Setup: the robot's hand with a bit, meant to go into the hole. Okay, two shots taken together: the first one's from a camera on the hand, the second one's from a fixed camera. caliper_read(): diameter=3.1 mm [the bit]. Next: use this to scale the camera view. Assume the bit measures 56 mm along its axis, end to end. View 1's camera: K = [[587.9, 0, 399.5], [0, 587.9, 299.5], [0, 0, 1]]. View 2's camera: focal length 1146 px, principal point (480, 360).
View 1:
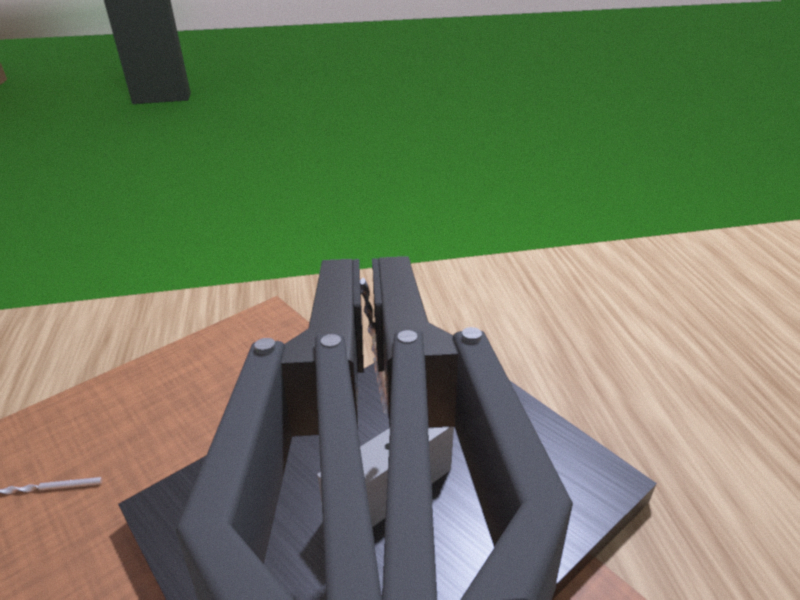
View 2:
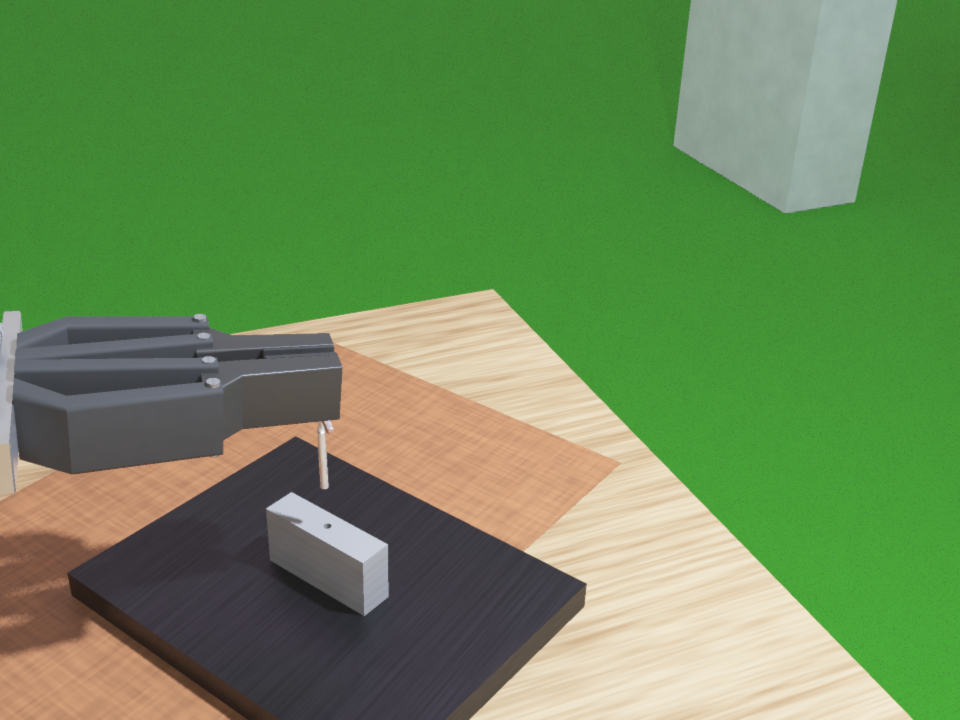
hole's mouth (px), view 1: (388, 446)
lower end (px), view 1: (387, 411)
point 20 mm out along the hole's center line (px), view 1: (387, 408)
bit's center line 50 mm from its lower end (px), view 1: (365, 296)
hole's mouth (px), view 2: (327, 526)
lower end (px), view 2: (324, 487)
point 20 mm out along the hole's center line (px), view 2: (325, 485)
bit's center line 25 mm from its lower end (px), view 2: (320, 431)
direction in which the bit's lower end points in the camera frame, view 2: [0.00, 0.91, 0.41]
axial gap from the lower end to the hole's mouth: 19.1 mm
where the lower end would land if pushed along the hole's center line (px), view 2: (326, 526)
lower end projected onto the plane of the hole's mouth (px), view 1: (389, 447)
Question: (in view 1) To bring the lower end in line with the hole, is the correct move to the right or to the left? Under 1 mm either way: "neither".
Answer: neither
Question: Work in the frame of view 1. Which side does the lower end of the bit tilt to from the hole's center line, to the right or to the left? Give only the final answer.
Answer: right
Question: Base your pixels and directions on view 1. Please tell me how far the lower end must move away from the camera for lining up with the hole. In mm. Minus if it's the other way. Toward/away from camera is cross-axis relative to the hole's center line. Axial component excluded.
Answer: 0.5
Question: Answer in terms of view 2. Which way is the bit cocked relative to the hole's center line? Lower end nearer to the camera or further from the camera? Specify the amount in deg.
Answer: nearer, 6°
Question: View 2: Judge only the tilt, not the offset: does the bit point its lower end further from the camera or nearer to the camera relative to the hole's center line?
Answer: nearer
